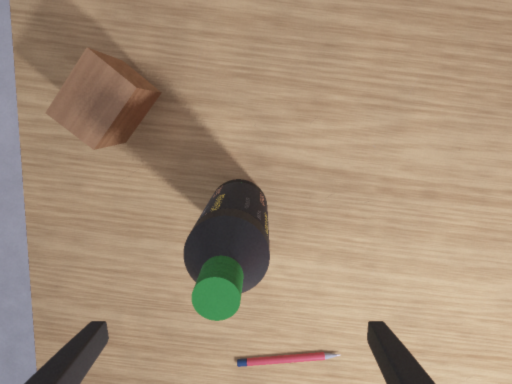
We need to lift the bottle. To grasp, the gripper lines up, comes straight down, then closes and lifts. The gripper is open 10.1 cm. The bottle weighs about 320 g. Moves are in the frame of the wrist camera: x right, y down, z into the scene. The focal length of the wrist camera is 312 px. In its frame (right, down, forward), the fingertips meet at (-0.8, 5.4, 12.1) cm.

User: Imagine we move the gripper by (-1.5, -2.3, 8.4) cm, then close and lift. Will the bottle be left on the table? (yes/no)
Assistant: yes
